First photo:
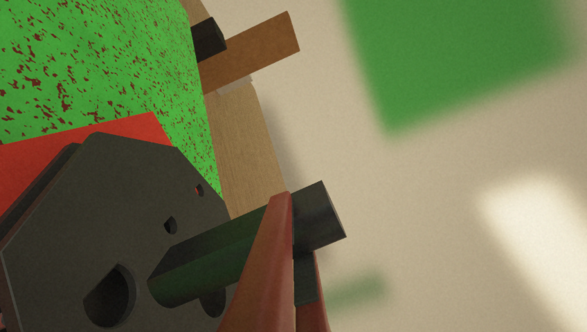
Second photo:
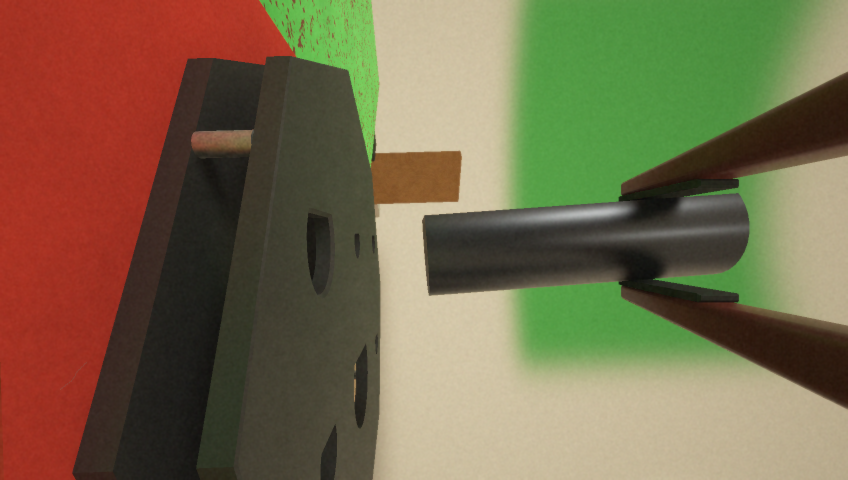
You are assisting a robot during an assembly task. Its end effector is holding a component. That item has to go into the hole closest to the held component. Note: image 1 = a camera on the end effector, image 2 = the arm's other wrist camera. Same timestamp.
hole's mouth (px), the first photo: [114, 292]
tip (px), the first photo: [169, 275]
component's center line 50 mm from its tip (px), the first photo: [274, 230]
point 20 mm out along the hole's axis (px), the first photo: [153, 277]
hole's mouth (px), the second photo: [322, 243]
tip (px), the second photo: [425, 246]
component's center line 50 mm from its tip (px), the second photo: [612, 232]
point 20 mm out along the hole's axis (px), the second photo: [399, 241]
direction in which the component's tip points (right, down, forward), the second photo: [-1.00, 0.07, -0.03]
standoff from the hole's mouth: 26.7 mm
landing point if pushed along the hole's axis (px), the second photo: [322, 249]
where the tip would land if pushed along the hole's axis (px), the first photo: [116, 295]

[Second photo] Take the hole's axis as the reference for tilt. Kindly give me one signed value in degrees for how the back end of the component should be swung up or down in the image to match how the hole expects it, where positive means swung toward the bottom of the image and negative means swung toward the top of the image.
+2.3°

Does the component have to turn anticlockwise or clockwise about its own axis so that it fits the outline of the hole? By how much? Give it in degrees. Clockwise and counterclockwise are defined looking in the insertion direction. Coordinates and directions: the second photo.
0.0 degrees
